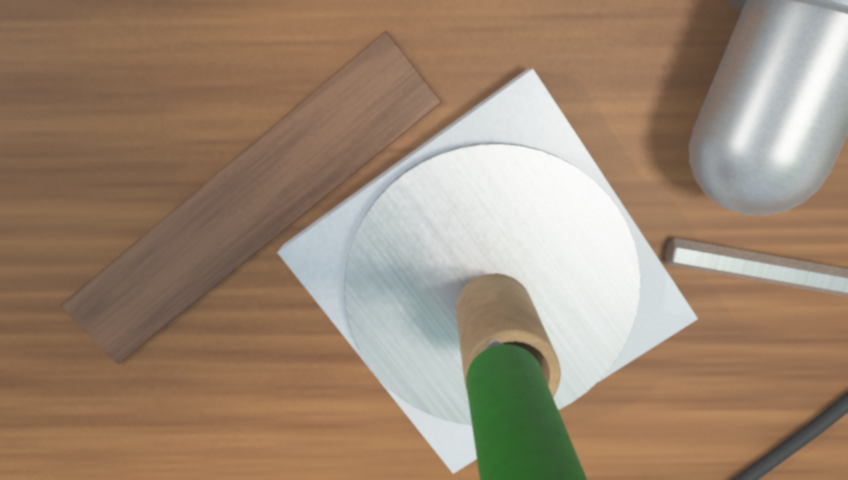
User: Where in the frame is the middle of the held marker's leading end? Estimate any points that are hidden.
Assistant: [493, 342]

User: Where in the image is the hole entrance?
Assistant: [512, 376]

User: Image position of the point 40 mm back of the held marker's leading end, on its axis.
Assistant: [520, 438]

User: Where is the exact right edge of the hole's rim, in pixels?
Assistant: [549, 367]

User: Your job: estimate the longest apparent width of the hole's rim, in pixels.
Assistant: 75 px

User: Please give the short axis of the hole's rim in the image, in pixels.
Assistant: 68 px

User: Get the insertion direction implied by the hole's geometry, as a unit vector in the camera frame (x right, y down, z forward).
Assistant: [0.00, -0.25, 0.97]

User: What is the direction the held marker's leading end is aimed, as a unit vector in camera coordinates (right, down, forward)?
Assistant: [0.00, -0.22, 0.98]

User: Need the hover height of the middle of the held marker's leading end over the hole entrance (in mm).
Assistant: 1.6 mm

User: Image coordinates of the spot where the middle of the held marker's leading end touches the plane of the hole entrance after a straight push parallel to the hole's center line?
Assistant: [493, 339]

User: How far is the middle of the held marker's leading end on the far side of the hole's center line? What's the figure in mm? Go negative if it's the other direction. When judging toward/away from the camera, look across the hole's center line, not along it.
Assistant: -8.9

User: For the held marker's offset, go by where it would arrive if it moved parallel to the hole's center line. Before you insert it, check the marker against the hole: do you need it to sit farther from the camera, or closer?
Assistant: Farther

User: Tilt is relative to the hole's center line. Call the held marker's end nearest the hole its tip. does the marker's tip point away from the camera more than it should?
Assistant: yes

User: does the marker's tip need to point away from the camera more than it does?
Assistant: no

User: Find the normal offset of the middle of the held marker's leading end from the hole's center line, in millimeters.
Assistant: 9.1 mm
